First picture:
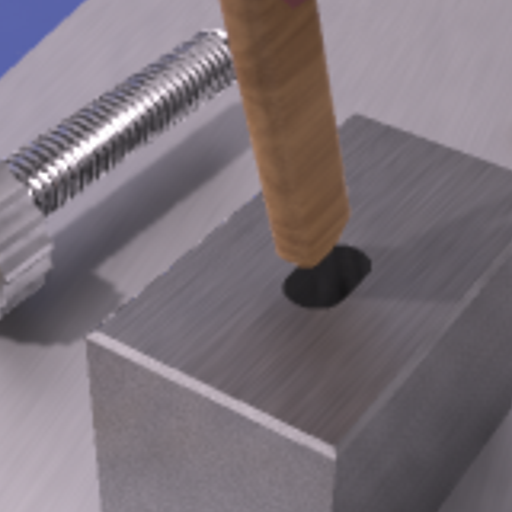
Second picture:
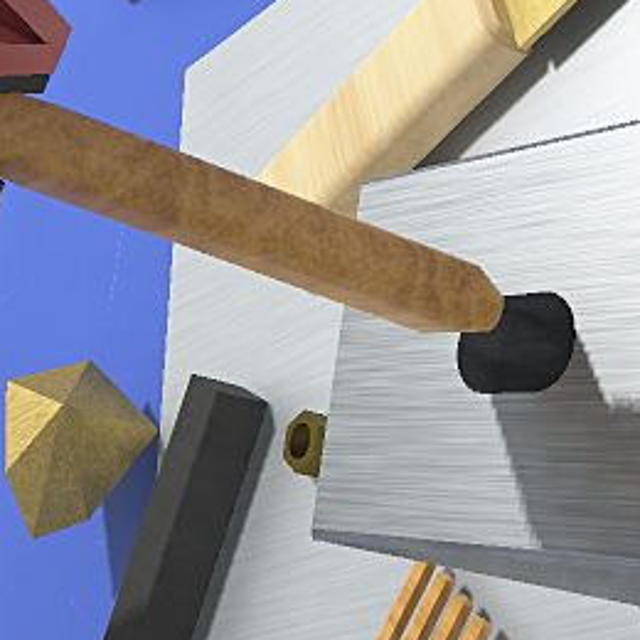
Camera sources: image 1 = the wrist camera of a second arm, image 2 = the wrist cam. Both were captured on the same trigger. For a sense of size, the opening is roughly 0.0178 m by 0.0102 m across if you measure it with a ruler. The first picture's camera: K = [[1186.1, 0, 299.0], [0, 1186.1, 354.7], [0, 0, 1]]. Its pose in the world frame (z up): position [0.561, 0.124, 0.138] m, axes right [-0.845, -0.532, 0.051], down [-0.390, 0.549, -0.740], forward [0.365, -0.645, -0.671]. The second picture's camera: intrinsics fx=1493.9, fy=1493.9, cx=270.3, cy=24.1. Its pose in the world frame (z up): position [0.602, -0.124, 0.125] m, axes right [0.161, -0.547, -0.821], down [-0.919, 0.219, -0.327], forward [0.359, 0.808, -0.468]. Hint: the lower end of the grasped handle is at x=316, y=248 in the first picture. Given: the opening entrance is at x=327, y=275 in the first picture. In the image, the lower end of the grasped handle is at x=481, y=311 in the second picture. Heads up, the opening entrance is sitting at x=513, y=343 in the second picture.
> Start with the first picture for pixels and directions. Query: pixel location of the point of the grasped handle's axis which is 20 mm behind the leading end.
x=297, y=148
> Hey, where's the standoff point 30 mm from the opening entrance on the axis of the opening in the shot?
x=342, y=108
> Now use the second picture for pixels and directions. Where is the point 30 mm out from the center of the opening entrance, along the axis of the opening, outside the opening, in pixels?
x=274, y=270
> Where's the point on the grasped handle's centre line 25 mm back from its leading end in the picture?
x=262, y=230
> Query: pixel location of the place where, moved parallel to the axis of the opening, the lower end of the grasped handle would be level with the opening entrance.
x=514, y=322
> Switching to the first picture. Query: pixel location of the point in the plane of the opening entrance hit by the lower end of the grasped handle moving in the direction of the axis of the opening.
x=315, y=271
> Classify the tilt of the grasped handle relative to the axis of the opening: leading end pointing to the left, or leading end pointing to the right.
right
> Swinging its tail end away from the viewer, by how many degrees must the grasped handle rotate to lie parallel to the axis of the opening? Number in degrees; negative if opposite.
8
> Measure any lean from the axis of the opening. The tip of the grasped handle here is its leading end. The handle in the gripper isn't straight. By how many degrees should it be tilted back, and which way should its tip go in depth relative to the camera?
8°, tip toward the camera
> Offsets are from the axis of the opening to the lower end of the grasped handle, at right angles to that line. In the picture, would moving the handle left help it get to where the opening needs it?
No
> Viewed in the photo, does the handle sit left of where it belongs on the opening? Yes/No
Yes
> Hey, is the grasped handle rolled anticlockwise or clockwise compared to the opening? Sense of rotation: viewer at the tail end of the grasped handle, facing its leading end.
clockwise
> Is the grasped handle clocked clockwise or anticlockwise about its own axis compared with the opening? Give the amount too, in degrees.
6 deg clockwise
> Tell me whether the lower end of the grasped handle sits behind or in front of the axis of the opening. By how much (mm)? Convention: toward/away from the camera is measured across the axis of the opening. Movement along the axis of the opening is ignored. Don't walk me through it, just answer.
0.8 mm behind
